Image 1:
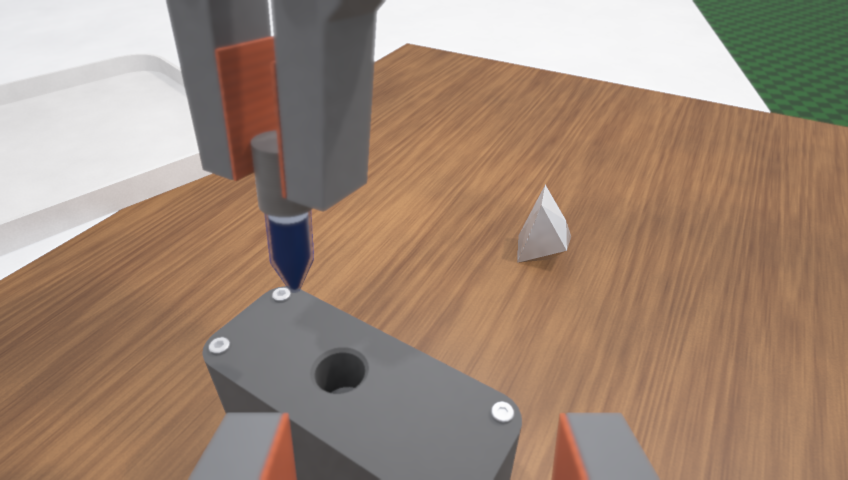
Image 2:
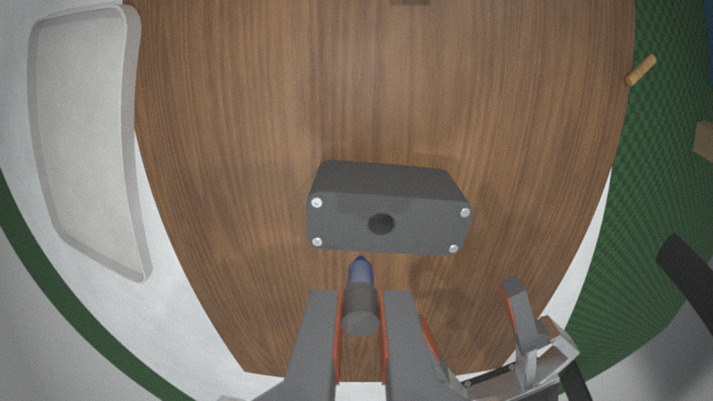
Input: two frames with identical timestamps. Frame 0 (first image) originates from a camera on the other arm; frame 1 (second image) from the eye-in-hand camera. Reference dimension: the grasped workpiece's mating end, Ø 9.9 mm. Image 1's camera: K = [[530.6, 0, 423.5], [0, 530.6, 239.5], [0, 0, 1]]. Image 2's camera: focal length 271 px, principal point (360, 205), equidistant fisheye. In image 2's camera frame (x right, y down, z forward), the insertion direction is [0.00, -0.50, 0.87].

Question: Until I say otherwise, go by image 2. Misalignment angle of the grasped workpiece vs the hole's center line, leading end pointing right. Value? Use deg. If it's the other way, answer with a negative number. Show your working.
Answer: Leading end at (360, 257)
30 mm back along its center line: (360, 307)
If it were straight, that would be at (360, 314)
The difference has a component of 0.8 px right
At about 2.99 px/mm, that's 0.8 / 2.99 = 0.3 mm
Its rear end leans asin(0.3 / 30) = 1° that way, so its leading end points left
So: -1
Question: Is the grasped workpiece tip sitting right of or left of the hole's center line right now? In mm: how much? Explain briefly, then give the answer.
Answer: Leading end at (360, 257), hole at (381, 225)
Gap along the axis ≈ 24.1 mm
Pushed straight in, it lands at (360, 225)
Its miss has a component of 20.8 px left
Scale that way ≈ 2.02 px/mm
Offset = 20.8 / 2.02 = 10.3 mm
So: left, 10.3 mm
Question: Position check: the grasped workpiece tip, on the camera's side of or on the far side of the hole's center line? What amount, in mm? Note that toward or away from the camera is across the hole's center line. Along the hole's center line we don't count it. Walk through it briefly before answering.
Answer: Image 2: leading end at (360, 257), hole at (381, 225)
Image 1: leading end at (294, 289), hole at (339, 370)
Let g be the gap along the axis, d the offset away from image 2's camera, and s the offset to the right in image 2
s ≈ -10.3 mm
In image 2 it looks 12.4 mm out along the axis: 0.57 g + 0.82 d + 0.06 s = 12.4
In image 1 it looks 20.4 mm out along the axis: 0.62 g - 0.61 d - 0.49 s = 20.4
Solving: g = 24.0 mm, d = -0.8 mm
So: camera's side, 0.8 mm
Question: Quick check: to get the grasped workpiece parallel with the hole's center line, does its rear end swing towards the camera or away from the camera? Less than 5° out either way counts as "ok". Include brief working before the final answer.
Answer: If it were straight, the grasped workpiece would be seen about 41° from end-on
It's seen about 34° from end-on
Its rear end leans 41 - 34 = 7° towards the camera, so its leading end points away from the camera
So: away
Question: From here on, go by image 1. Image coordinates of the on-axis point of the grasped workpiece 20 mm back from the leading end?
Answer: (288, 217)
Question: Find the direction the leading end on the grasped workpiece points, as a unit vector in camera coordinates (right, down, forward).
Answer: [-0.06, 0.84, 0.54]
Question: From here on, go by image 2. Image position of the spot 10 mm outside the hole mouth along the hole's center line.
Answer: (382, 237)
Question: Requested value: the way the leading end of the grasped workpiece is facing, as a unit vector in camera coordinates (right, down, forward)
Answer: [0.00, -0.39, 0.92]
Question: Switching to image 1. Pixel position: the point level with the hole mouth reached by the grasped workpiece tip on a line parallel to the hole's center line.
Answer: (308, 354)
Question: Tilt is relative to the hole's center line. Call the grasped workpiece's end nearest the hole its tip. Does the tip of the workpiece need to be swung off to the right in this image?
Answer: Yes.
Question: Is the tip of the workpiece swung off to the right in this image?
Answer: No.
